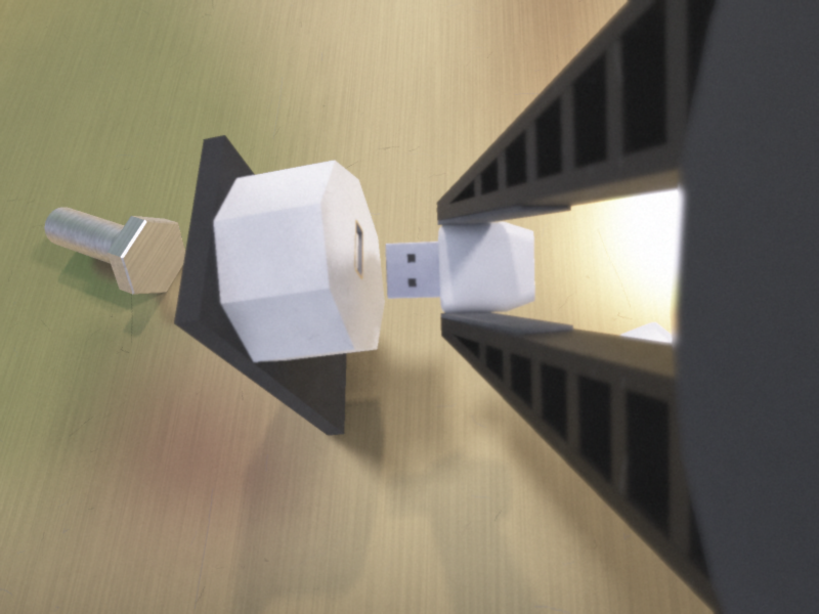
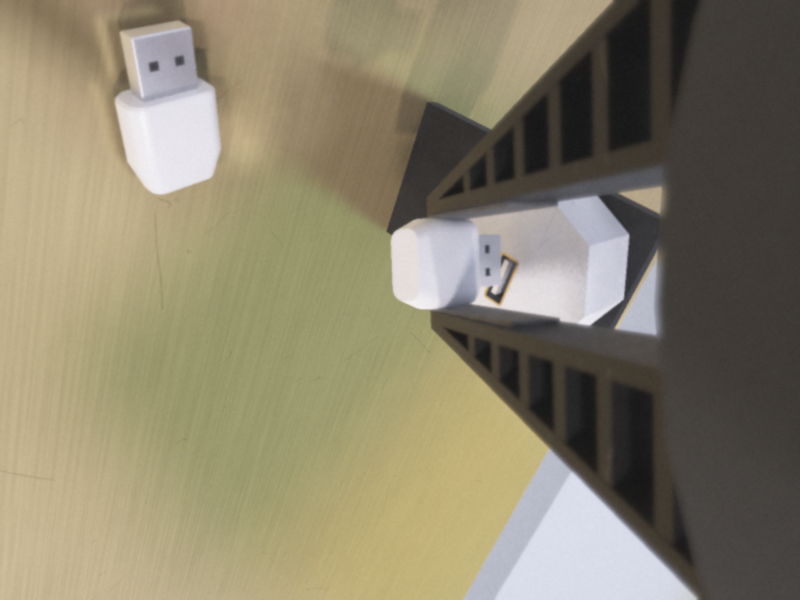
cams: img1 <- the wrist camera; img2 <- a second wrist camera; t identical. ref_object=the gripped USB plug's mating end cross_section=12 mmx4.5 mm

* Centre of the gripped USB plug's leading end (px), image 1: [388, 271]
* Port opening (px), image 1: [359, 249]
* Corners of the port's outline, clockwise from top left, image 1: [356, 220], [362, 232], [361, 277], [355, 267]
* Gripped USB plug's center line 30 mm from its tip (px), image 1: [526, 266]
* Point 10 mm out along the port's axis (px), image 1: [401, 242]
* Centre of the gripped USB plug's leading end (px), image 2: [493, 259]
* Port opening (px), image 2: [501, 279]
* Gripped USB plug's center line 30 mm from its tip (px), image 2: [410, 264]
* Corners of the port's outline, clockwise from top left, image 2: [502, 253], [517, 263], [499, 304], [485, 295]
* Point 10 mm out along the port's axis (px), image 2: [478, 286]
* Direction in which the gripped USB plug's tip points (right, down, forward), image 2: [0.68, -0.08, 0.73]
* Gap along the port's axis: 6.7 mm
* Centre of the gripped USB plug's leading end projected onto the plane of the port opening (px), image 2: [508, 256]
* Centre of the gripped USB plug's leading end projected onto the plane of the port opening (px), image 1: [359, 275]
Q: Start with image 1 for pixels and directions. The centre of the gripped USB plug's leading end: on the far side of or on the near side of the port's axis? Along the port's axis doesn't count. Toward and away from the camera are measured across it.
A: Near side
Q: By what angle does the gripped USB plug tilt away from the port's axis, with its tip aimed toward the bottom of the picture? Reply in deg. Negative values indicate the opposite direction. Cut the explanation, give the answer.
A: -6
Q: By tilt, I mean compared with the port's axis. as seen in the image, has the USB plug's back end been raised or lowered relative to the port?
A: it's been lowered.
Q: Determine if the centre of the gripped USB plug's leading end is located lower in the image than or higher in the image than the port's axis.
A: Lower
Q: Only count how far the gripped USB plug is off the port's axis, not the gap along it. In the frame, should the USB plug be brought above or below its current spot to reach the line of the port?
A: Above
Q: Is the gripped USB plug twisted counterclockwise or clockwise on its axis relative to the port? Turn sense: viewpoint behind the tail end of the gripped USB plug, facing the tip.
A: Counterclockwise
